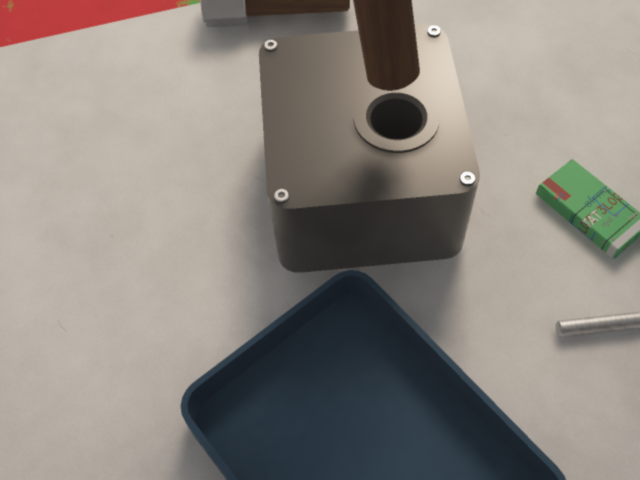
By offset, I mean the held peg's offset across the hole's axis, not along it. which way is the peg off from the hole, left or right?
left
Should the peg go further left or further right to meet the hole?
right
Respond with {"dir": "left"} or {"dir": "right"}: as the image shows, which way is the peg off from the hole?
{"dir": "left"}
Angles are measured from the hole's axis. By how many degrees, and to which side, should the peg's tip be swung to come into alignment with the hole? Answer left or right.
10 degrees, left
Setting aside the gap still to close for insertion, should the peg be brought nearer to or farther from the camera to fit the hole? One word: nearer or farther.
farther
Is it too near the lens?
Yes
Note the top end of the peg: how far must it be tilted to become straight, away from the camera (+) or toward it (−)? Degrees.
-11°
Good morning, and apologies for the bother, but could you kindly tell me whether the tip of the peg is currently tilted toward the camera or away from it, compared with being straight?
Toward
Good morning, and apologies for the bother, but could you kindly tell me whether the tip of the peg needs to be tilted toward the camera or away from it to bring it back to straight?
Away
